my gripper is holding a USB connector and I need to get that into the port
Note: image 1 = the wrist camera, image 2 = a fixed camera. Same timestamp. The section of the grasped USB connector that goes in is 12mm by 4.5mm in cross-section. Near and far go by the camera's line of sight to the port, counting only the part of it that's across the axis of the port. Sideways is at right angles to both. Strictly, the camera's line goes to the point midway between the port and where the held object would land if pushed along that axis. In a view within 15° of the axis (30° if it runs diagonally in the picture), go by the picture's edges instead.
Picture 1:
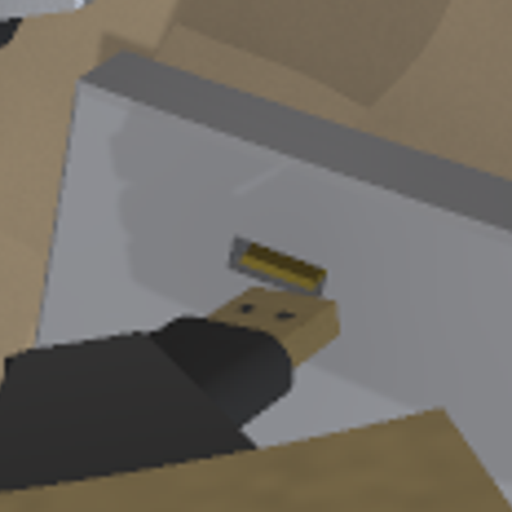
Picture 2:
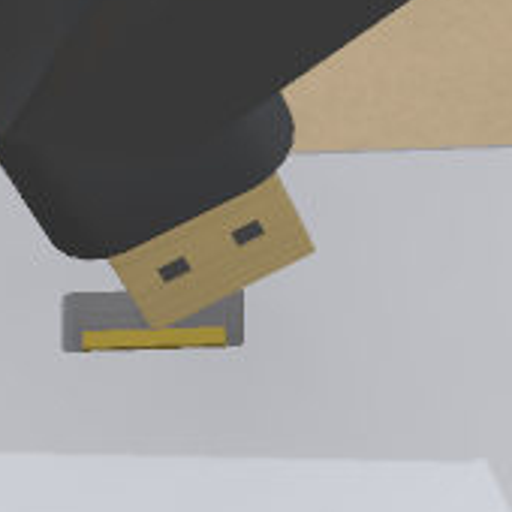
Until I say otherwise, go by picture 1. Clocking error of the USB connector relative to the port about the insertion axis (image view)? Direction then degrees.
CCW 20 deg
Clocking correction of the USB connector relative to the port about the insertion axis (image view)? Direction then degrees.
CW 20 deg
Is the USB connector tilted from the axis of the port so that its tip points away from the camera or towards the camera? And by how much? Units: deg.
8° towards
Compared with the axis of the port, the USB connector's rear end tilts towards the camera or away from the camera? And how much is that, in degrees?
8° away
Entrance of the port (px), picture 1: [276, 269]
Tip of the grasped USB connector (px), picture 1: [296, 309]
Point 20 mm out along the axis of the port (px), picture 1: [207, 348]
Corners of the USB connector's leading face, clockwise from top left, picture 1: [252, 284], [338, 299], [341, 335], [257, 318]
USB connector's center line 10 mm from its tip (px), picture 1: [243, 346]
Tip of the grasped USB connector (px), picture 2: [224, 268]
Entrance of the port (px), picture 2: [153, 319]
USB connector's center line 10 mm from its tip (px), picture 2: [179, 191]
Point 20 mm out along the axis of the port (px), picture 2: [131, 143]
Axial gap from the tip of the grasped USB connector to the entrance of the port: 6.2 mm
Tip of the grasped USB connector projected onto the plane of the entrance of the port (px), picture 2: [229, 320]
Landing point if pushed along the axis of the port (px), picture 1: [315, 285]
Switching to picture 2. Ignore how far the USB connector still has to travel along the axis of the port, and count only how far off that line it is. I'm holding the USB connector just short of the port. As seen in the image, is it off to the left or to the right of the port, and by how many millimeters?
To the right, 5.1 mm
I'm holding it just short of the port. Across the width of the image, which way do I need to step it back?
To the left.
